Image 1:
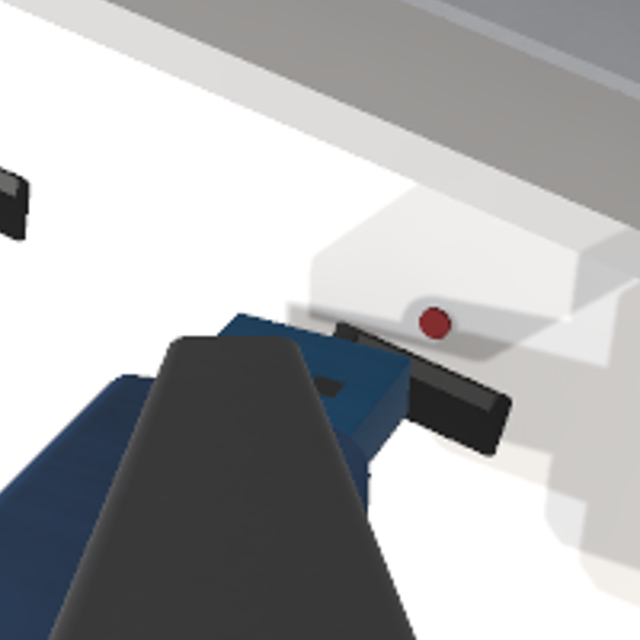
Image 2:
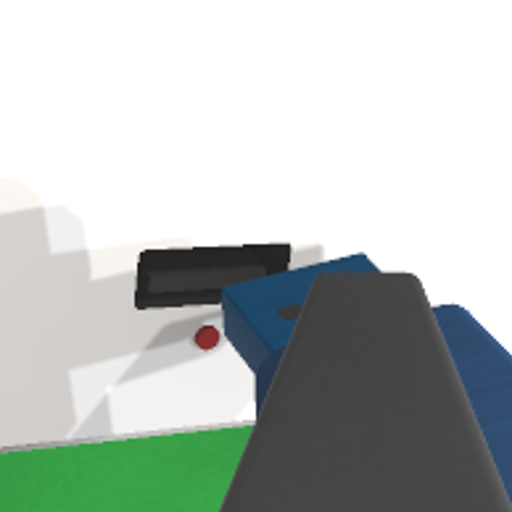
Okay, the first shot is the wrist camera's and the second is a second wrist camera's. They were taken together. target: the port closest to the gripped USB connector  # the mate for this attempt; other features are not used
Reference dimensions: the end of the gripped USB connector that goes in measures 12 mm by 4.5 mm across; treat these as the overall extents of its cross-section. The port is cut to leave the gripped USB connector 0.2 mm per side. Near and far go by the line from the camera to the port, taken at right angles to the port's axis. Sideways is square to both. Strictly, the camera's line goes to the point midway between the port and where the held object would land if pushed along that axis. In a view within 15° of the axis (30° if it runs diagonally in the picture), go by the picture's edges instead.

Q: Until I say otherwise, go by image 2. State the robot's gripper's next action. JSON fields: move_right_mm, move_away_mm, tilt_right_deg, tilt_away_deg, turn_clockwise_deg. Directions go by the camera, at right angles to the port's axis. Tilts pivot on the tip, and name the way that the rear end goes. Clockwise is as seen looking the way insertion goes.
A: {"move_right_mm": -3.9, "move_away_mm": -4.3, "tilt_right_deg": 0, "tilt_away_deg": 0, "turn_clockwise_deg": 11}
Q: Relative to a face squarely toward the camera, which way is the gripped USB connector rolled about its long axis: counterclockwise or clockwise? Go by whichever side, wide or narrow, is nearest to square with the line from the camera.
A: Clockwise
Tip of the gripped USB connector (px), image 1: (323, 363)
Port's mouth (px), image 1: (415, 389)
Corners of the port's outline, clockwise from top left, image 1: (337, 318), (514, 398), (493, 459), (321, 380)
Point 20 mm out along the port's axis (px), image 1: (282, 561)
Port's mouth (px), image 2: (214, 275)
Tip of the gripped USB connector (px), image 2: (293, 293)
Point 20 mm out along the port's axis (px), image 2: (326, 415)
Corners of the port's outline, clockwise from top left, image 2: (139, 250), (292, 242), (283, 299), (133, 310)
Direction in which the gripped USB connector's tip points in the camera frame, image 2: [-0.46, -0.61, 0.64]
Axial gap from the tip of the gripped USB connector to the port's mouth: 2.3 mm
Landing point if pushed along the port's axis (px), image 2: (281, 278)
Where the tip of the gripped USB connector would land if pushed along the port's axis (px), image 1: (338, 345)
